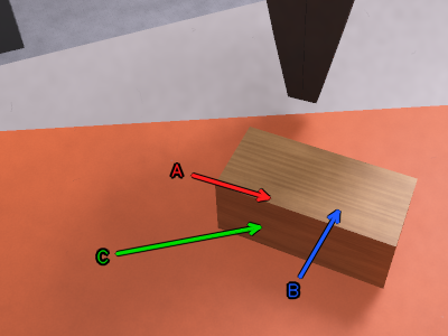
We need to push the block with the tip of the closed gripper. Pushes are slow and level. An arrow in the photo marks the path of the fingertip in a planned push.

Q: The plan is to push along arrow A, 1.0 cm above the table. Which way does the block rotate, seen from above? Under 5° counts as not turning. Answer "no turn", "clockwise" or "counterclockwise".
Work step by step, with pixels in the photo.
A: The push goes from (193, 175) to (268, 197).
In the photo, it goes mostly right.
The center of mass is at (313, 204). Projected to the push's height, it's at (313, 210).
The push's line passes through the center of mass.
Pushing right, through the center of mass, slides it with almost no turn.
Answer: no turn
